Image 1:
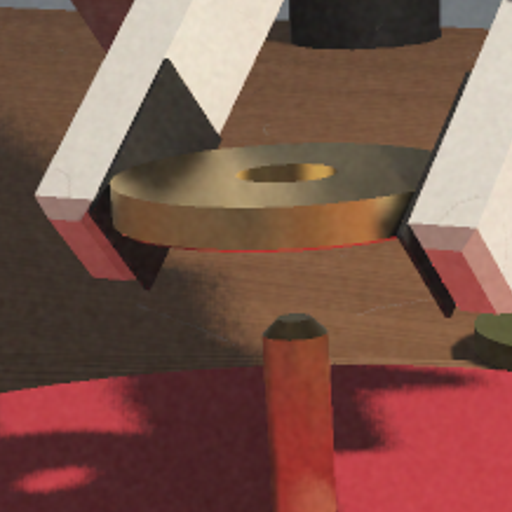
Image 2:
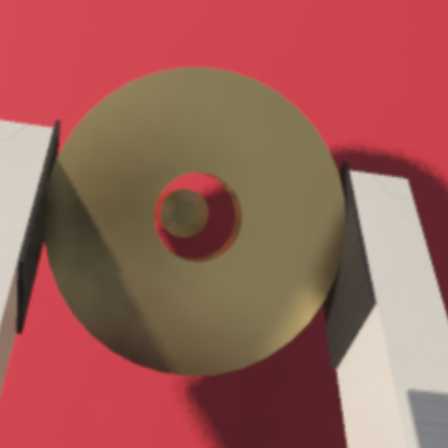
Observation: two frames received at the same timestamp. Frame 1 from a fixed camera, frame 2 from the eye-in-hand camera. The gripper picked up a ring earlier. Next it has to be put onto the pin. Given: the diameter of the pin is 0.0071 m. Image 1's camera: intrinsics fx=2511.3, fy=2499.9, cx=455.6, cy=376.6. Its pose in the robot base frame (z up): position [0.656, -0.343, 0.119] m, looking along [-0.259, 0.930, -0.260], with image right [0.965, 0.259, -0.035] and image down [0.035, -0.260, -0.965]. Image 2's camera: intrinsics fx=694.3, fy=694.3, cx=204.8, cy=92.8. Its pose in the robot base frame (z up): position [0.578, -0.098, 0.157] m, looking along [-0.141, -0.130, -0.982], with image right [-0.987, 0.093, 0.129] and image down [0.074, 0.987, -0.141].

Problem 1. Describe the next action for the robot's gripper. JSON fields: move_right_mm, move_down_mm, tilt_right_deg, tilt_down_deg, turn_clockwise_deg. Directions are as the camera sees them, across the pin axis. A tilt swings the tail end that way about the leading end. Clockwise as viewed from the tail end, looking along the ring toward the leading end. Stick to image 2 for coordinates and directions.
{"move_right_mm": 0.0, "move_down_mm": 0.0, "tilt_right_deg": 0, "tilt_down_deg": 0, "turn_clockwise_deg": 0}
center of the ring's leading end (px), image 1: (288, 215)
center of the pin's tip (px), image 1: (294, 317)
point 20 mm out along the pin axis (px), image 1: (284, 134)
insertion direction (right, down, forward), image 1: [0.03, 0.96, 0.26]
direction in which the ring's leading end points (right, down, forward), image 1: [0.03, 0.96, 0.26]
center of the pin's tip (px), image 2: (185, 213)
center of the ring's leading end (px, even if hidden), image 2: (194, 215)
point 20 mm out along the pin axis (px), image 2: (202, 218)
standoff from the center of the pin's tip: 11 mm
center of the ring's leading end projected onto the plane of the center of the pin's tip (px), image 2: (185, 213)
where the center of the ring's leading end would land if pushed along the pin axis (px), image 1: (294, 317)
